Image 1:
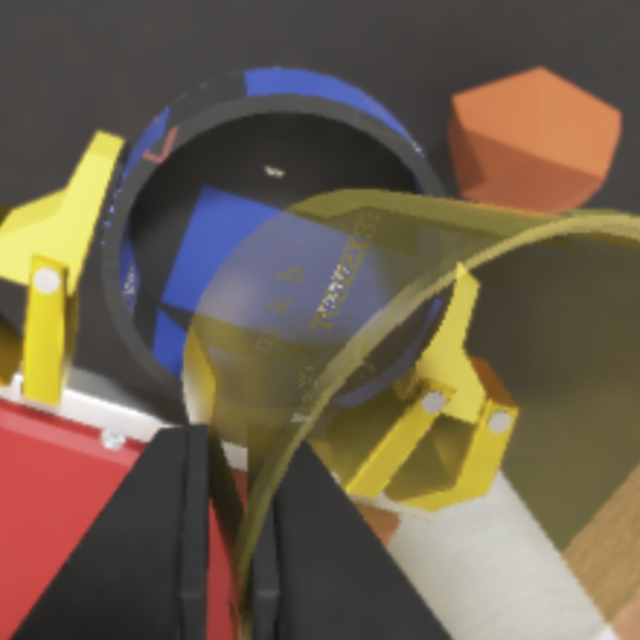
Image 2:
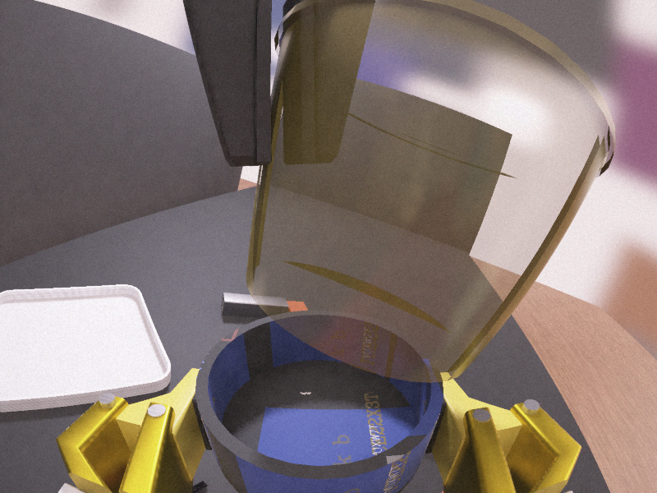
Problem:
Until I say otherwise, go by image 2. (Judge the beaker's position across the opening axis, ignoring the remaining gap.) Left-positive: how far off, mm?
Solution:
-8.8 mm
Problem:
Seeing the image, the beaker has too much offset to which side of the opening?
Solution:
The right
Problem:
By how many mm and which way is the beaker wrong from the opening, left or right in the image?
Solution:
8.8 mm right
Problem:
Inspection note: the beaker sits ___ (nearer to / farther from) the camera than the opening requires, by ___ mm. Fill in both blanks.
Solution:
Nearer to, 1.1 mm
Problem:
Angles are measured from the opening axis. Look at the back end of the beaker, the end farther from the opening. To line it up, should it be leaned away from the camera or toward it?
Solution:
Toward it
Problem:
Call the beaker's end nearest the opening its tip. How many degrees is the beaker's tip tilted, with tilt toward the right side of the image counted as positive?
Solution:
-19°
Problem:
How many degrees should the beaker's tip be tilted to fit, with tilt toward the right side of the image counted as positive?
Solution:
19°
